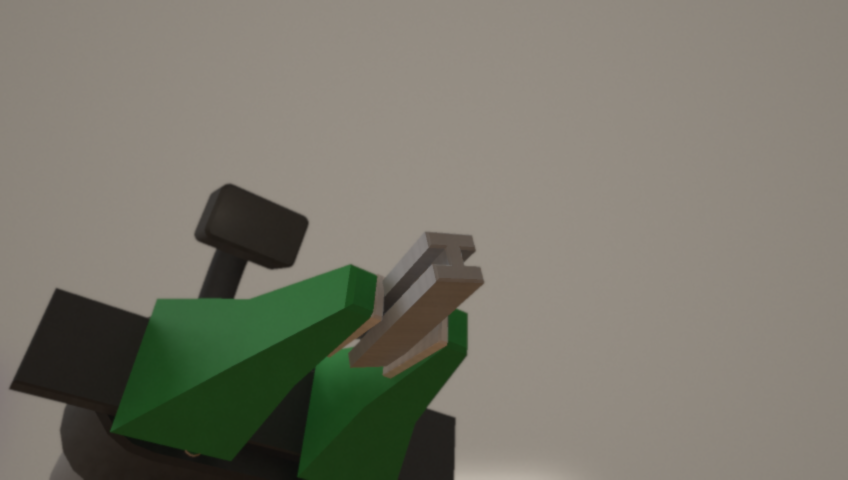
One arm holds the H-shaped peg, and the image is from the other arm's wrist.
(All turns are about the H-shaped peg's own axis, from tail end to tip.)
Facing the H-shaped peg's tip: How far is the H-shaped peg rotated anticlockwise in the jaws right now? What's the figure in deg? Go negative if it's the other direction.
16
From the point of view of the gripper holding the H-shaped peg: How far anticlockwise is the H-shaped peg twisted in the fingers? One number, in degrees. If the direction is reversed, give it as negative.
-16
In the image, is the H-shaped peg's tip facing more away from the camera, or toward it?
toward
